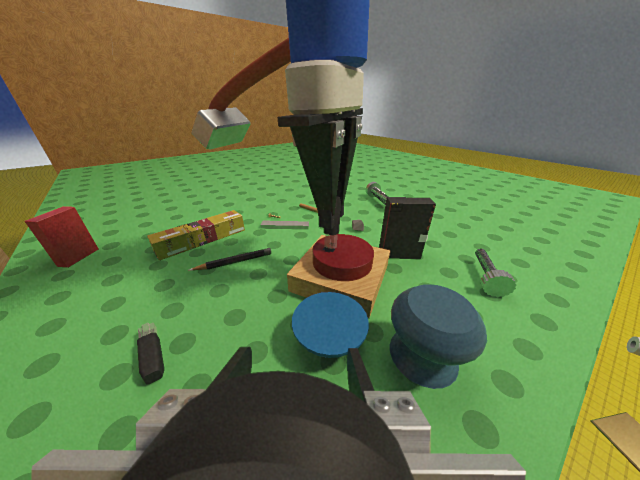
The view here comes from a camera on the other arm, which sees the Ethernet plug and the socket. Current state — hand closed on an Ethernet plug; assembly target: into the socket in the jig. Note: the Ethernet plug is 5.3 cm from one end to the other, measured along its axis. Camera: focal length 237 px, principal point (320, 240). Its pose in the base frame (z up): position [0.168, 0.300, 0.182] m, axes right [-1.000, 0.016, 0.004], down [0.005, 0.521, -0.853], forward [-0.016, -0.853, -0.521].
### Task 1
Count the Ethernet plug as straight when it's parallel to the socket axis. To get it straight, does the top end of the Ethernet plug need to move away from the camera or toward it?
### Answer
Toward
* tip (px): (330, 247)
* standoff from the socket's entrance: 3.4 mm
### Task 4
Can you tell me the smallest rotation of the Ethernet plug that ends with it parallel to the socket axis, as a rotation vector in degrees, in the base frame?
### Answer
[-16, 3, 0]
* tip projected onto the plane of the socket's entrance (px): (330, 249)
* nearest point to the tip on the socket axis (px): (329, 246)
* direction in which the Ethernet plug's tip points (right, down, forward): [-0.05, 0.96, 0.27]
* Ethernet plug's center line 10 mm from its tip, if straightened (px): (330, 239)
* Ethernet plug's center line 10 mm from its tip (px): (331, 238)
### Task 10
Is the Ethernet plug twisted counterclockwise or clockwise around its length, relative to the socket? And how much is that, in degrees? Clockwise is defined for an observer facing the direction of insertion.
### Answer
Can't tell exactly from this view: probably between 38° clockwise and 1° counterclockwise. A closer look or another angle would help.
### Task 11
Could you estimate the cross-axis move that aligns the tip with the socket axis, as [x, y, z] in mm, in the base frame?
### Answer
[1.4, -0.8, 0.0]
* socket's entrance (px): (329, 249)
